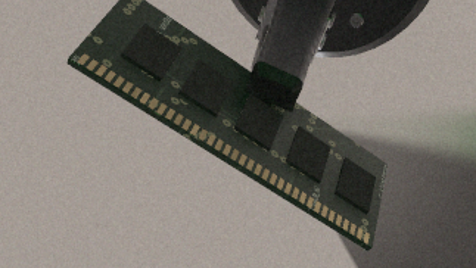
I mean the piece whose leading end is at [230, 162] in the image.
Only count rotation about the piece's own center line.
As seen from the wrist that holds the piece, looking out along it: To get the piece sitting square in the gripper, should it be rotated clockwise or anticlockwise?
Clockwise
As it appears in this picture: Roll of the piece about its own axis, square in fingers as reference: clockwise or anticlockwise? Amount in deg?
Clockwise, 9.3 deg
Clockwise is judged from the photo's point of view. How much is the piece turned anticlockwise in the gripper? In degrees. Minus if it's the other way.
-9.3
